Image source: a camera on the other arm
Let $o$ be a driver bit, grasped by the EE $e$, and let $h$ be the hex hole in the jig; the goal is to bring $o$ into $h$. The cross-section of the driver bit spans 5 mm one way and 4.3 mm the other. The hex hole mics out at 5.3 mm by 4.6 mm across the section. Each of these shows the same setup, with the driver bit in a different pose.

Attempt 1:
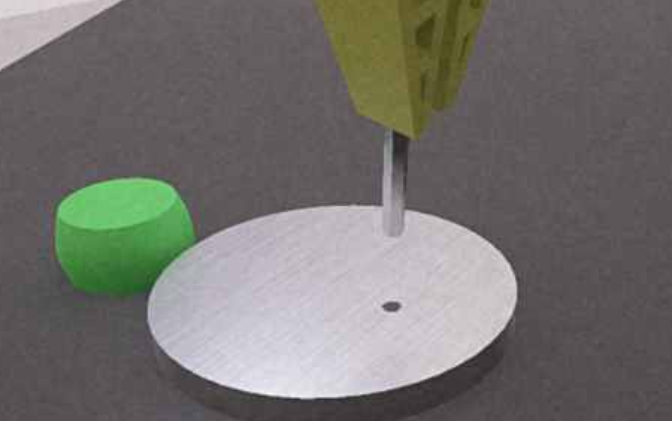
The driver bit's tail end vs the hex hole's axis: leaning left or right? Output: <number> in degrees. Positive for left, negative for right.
-3

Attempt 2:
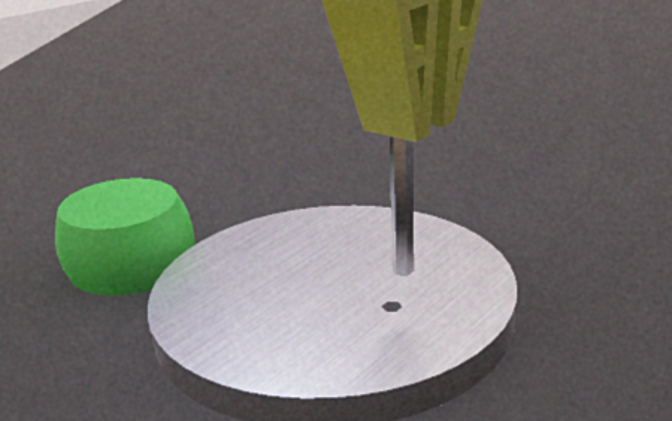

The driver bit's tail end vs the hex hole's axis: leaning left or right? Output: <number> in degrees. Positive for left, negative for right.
0

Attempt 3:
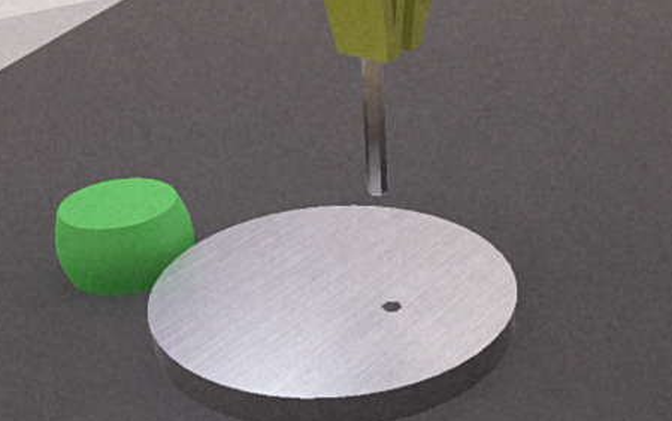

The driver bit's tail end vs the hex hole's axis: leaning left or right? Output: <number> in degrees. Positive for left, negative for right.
0
